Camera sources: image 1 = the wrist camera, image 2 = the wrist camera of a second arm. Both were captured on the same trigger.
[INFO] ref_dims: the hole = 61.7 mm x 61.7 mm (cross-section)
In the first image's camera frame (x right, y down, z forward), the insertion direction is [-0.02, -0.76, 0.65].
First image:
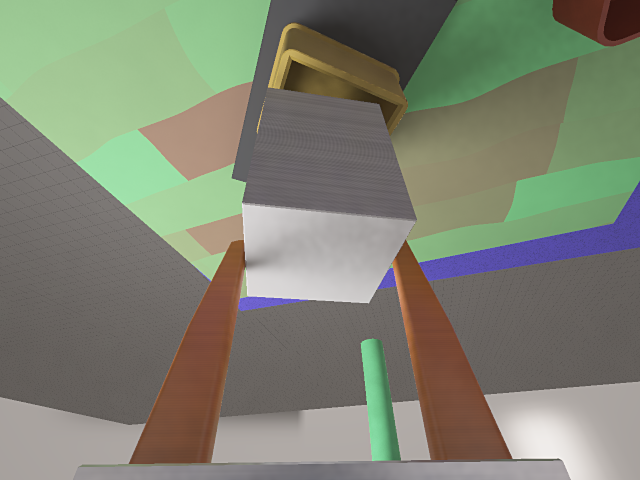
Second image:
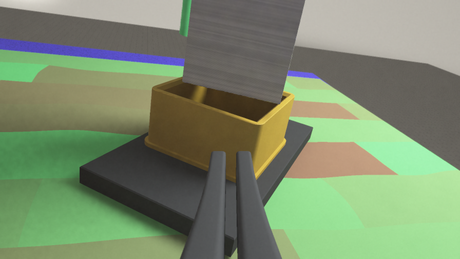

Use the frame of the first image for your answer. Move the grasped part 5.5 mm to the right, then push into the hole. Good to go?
Not yet. Turn the grasped part 13° clockwise, as seen from its tail end. Then make that move, and slide it straight in.
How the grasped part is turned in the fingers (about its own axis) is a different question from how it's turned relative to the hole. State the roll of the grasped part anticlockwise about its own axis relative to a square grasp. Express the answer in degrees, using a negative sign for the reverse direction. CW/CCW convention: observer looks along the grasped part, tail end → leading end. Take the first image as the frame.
-9
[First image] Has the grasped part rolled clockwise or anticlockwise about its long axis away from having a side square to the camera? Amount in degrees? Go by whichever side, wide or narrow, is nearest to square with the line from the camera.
clockwise, 10°
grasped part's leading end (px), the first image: [316, 145]
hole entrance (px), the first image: [325, 136]
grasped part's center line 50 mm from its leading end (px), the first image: [317, 204]
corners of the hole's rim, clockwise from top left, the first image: [291, 61], [398, 107], [348, 188], [261, 161]
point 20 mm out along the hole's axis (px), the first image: [326, 155]
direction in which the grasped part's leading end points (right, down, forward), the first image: [-0.02, -0.76, 0.65]
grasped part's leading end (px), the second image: [239, 80]
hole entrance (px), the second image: [228, 91]
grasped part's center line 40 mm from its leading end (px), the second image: [251, 15]
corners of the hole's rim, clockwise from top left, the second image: [160, 88], [209, 70], [287, 94], [255, 120]
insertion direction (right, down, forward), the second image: [-0.17, 0.90, 0.40]
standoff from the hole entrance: 8.0 mm
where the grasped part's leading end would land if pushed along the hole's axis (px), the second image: [237, 92]
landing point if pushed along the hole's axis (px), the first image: [316, 137]
